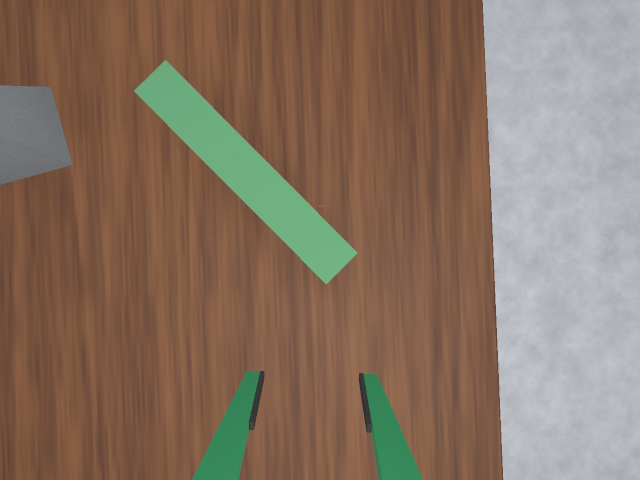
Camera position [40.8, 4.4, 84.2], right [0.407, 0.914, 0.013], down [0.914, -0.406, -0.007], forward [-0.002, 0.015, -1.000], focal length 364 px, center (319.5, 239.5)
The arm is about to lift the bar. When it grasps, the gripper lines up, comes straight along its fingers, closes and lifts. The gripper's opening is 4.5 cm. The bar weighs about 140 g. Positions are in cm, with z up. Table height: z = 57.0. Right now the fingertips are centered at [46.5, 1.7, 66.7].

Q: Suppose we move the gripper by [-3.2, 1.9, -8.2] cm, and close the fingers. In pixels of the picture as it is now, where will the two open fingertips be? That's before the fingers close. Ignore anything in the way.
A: [287, 278] and [351, 280]

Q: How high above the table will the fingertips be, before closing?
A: 1.5 cm

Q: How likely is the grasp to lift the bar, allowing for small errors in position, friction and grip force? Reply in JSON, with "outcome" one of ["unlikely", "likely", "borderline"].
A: {"outcome": "unlikely"}
